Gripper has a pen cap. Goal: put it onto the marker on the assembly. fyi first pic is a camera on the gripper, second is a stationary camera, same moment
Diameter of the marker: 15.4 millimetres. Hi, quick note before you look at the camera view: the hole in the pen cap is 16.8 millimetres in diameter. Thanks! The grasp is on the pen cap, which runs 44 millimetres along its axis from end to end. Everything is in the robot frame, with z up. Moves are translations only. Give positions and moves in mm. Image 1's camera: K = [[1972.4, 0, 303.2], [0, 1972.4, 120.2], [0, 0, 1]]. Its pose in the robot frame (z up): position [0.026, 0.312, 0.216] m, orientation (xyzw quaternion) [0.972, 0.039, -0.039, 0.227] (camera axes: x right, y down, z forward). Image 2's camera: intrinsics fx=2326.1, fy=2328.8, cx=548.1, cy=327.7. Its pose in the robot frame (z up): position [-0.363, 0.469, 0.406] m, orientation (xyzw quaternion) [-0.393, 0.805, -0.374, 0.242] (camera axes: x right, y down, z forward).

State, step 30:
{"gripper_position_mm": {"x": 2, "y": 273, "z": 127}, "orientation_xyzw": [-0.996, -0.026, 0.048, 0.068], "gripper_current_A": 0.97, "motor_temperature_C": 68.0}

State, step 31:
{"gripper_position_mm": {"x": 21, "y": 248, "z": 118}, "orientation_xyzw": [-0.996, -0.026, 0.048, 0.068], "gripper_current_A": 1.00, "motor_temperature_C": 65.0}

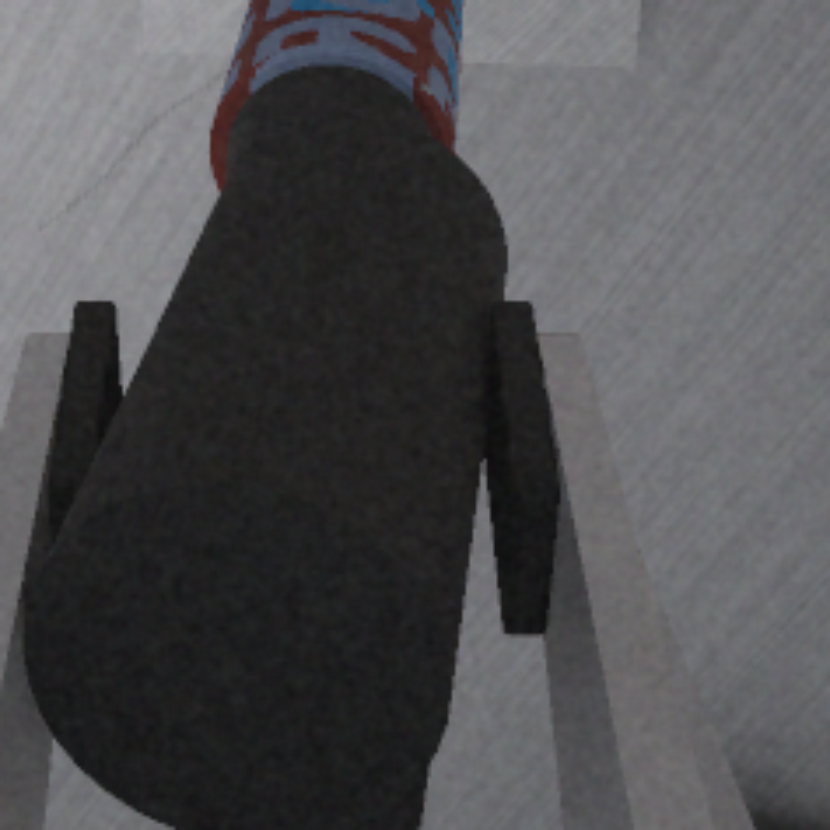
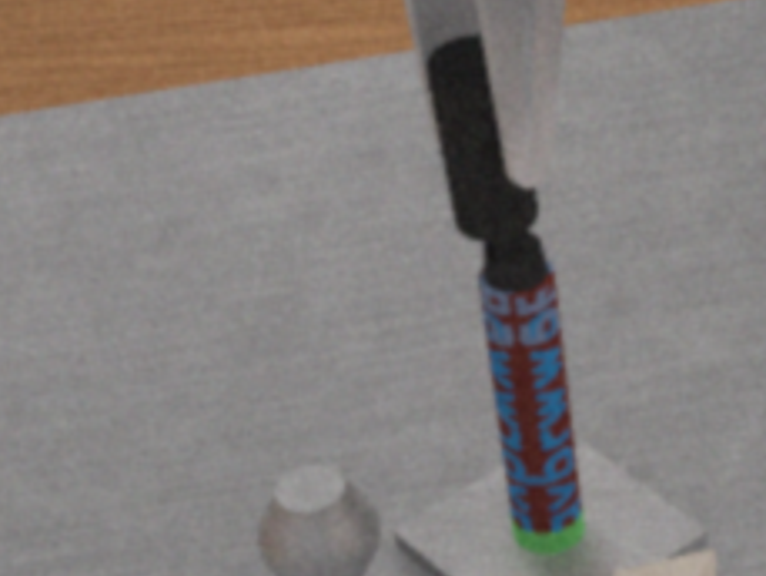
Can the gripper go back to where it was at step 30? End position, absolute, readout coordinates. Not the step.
{"x": 2, "y": 273, "z": 127}
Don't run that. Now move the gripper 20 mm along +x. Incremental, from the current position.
{"x": 20, "y": 0, "z": 0}
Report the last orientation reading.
[-0.996, -0.026, 0.048, 0.068]
